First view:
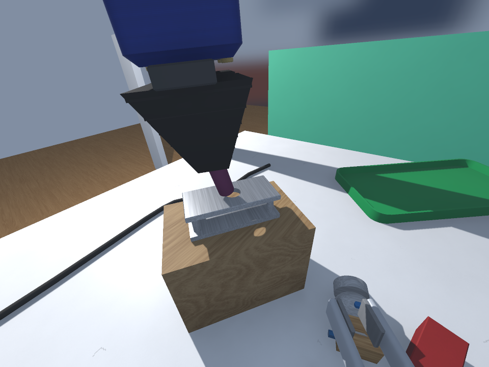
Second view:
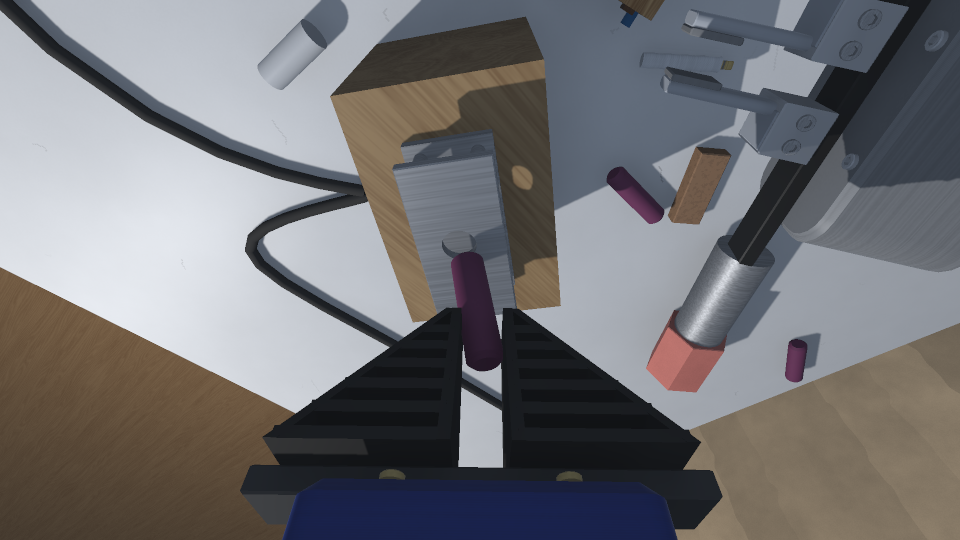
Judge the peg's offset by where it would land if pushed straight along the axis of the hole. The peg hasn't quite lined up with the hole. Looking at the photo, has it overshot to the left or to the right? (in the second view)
It has overshot to the right.
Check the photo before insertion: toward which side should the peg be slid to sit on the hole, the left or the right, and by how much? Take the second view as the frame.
The left, 2.8 mm
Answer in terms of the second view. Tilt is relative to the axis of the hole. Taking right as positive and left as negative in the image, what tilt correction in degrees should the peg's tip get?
11°
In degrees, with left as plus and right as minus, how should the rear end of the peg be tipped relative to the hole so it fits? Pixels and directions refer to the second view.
+11°
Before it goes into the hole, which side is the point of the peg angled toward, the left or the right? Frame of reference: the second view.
It's angled toward the left.
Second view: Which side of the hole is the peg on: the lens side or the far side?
the far side
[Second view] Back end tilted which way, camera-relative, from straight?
Away from the camera.
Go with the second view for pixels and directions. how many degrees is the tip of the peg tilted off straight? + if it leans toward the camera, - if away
+11°
